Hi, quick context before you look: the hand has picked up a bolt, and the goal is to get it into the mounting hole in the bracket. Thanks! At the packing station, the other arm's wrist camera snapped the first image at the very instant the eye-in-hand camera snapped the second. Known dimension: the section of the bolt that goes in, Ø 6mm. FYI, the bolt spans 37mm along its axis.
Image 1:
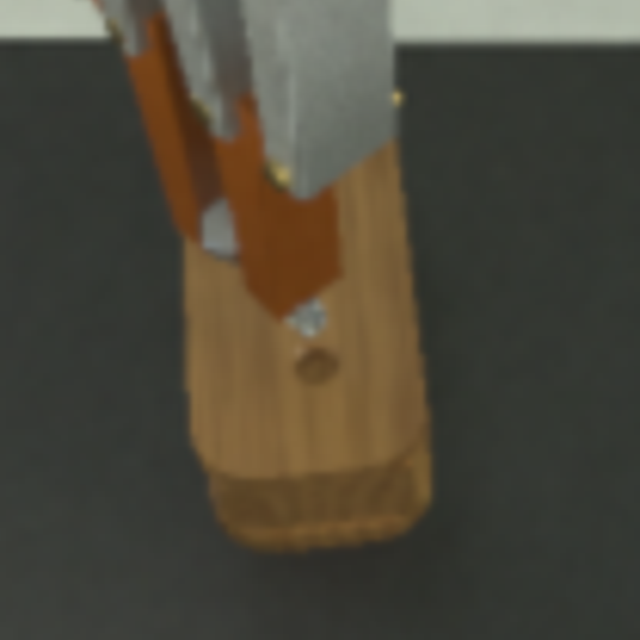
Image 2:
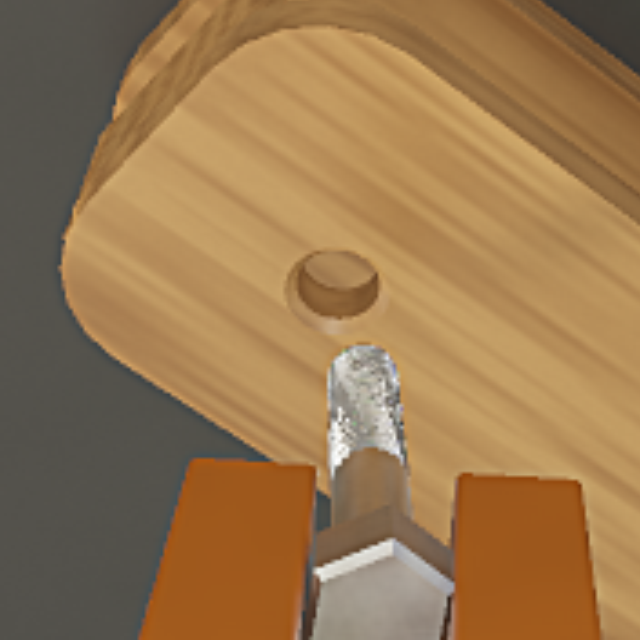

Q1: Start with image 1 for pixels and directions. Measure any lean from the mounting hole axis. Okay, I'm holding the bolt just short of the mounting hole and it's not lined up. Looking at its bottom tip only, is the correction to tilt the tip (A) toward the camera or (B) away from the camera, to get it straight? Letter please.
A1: A
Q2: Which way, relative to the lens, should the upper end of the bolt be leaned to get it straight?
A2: Away from the lens
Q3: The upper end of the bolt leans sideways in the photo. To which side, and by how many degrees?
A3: Left, 17°
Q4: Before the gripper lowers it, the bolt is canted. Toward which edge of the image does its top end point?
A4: Left
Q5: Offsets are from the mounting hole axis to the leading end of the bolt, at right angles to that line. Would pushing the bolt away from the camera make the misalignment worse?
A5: Yes
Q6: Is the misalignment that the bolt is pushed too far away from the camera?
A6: Yes
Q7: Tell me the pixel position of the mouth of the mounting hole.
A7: [316, 362]
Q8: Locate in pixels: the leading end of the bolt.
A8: [311, 320]
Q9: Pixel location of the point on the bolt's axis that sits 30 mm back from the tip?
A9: [243, 241]
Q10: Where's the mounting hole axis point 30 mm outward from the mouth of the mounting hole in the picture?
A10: [299, 262]
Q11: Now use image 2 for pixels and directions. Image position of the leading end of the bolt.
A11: [362, 375]
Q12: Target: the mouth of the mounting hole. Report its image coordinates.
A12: [337, 291]
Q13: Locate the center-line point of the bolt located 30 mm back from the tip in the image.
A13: [375, 568]
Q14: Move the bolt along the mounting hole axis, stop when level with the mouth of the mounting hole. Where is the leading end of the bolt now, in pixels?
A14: [368, 314]
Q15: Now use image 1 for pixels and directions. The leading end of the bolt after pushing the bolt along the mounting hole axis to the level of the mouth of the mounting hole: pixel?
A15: [315, 345]
